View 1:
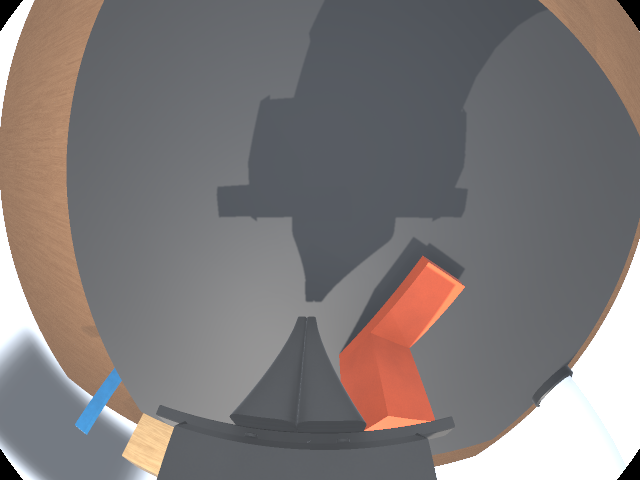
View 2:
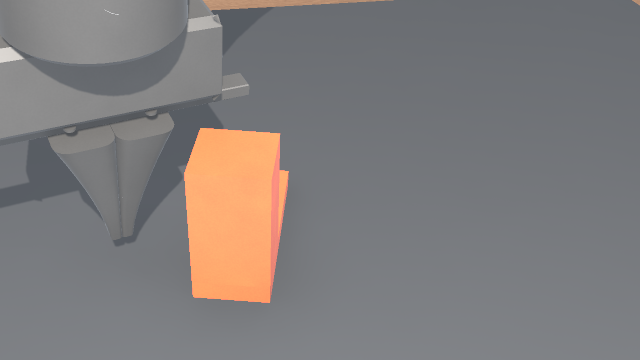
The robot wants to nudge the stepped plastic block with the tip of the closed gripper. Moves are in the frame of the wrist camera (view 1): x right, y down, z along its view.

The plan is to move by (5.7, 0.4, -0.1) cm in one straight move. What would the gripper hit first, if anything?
The stepped plastic block

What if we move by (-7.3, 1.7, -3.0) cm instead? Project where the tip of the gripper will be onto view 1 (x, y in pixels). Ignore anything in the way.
(176, 358)

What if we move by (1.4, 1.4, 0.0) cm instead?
(330, 344)
